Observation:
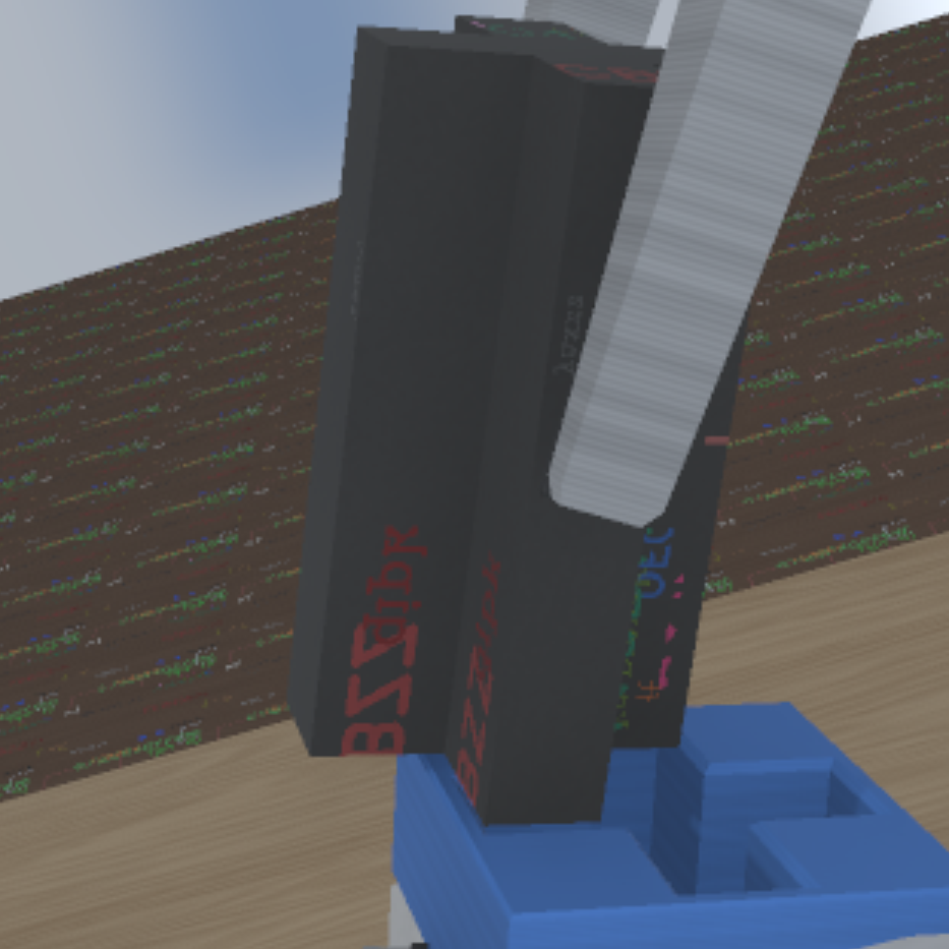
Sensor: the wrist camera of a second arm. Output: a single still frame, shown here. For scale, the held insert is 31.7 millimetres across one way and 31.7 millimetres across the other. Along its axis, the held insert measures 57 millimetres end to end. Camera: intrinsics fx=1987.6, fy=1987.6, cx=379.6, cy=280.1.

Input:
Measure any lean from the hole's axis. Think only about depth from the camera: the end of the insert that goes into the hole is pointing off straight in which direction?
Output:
Away from the camera
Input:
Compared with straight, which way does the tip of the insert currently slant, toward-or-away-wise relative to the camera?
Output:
Away from the camera
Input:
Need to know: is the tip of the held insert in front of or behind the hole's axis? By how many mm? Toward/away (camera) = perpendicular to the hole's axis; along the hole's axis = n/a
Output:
behind, 6.2 mm
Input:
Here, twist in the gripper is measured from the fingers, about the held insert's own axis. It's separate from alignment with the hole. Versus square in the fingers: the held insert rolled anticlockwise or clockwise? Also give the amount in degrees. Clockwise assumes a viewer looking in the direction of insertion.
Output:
anticlockwise, 6°
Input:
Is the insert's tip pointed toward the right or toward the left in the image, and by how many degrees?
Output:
Toward the left, 4°
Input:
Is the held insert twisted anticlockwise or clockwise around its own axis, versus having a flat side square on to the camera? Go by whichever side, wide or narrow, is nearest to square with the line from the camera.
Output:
anticlockwise
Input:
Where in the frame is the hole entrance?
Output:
(669, 794)
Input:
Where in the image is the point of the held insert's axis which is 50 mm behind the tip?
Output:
(560, 139)
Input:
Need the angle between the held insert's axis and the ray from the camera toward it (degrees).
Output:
63°
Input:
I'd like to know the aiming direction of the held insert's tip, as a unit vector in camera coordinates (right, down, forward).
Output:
[-0.11, 0.96, 0.25]
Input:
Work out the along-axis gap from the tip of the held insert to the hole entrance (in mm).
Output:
2.0 mm
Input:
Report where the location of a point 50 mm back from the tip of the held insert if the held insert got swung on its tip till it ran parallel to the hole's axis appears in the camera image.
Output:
(513, 128)
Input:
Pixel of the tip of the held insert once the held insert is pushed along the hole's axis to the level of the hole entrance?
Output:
(481, 747)
